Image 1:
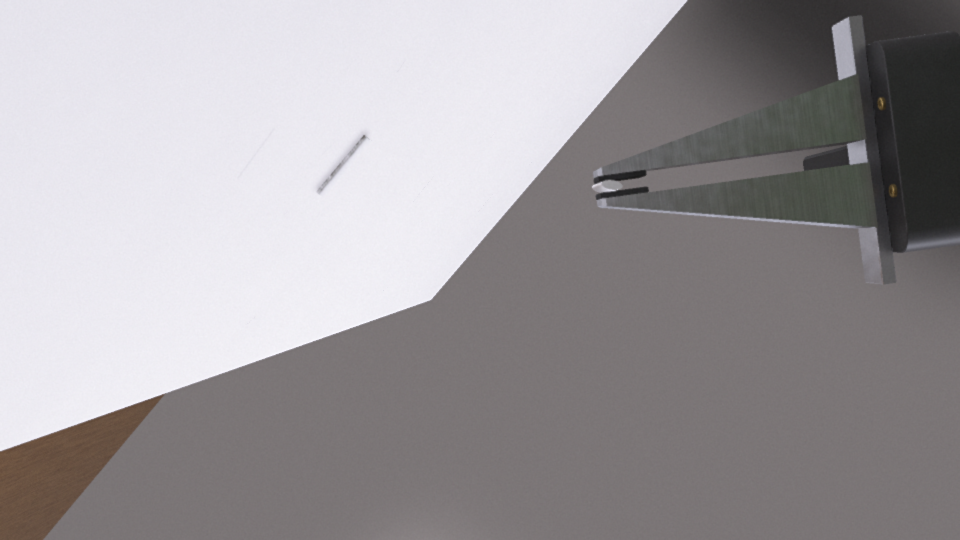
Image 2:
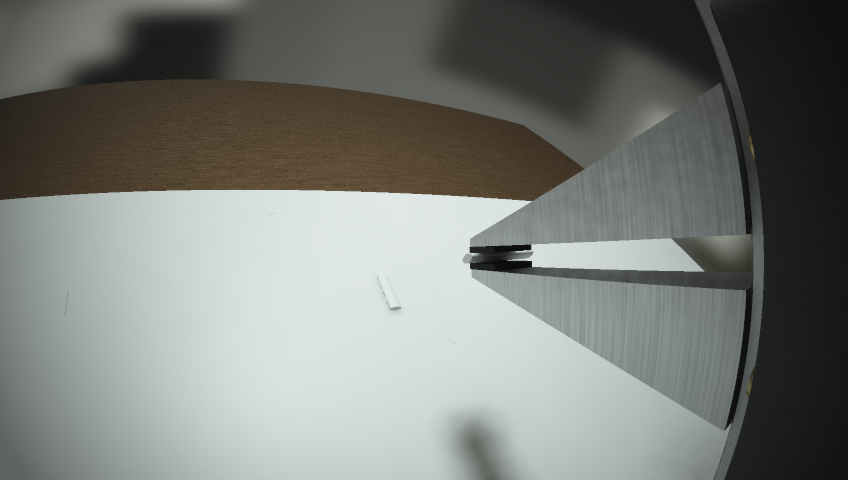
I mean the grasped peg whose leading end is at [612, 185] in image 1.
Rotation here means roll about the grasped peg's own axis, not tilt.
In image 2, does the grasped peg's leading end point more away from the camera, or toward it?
Away
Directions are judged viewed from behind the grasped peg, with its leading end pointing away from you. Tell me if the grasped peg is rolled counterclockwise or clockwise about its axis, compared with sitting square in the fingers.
Counterclockwise
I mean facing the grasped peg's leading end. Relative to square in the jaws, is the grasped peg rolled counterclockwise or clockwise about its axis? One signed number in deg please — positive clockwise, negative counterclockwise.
16
